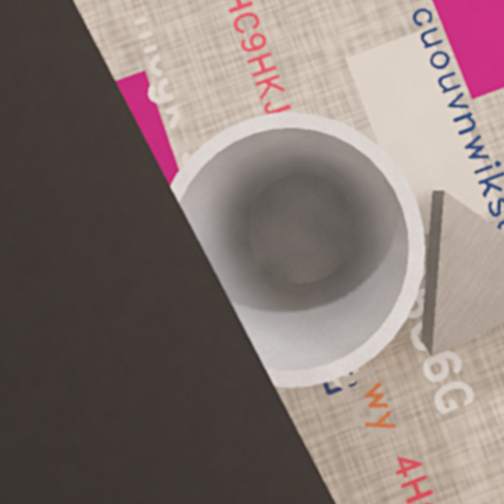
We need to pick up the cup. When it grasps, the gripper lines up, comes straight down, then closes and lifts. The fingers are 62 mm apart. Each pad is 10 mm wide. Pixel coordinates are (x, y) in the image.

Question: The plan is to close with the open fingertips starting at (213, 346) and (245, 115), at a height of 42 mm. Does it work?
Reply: Yes.
